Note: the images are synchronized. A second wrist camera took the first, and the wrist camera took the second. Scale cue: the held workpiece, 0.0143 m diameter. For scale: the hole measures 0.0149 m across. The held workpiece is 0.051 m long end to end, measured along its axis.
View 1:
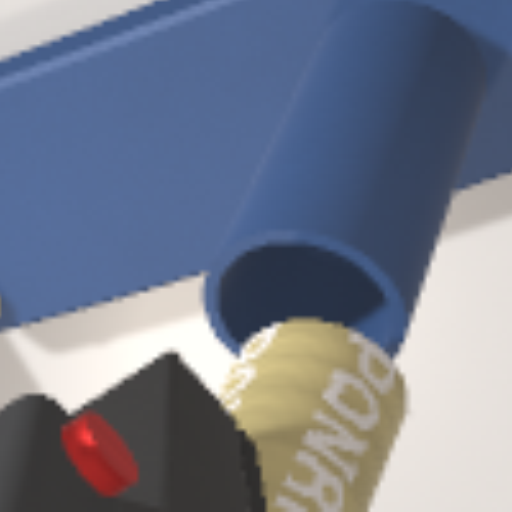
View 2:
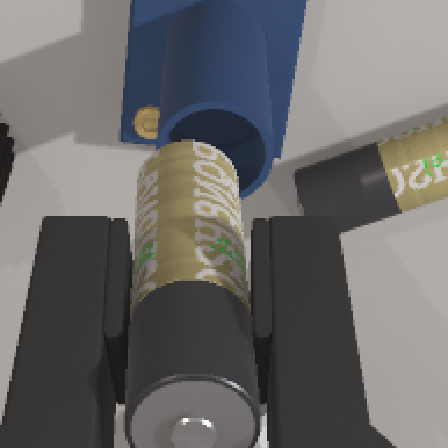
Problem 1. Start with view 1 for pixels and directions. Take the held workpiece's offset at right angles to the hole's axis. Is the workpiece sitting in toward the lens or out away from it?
out
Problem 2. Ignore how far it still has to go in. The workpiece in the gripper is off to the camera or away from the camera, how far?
Away from the camera, 1.4 mm.
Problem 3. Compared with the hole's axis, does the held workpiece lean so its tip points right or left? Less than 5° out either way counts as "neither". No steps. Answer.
neither
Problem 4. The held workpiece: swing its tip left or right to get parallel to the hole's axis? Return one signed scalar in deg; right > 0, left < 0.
-2
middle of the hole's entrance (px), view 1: (303, 312)
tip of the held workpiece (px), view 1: (322, 385)
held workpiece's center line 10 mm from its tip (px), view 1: (287, 462)
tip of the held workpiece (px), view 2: (187, 183)
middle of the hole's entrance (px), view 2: (214, 154)
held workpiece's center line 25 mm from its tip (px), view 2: (189, 287)
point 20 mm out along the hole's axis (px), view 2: (213, 229)
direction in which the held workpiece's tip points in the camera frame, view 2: [-0.04, -0.51, 0.86]
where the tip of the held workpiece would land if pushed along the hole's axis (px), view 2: (188, 161)
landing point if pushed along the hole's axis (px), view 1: (340, 338)
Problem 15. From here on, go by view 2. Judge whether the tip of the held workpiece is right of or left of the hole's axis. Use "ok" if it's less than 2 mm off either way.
left
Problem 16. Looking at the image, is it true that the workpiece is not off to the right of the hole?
Yes
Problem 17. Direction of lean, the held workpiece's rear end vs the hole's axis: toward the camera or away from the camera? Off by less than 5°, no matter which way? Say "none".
none
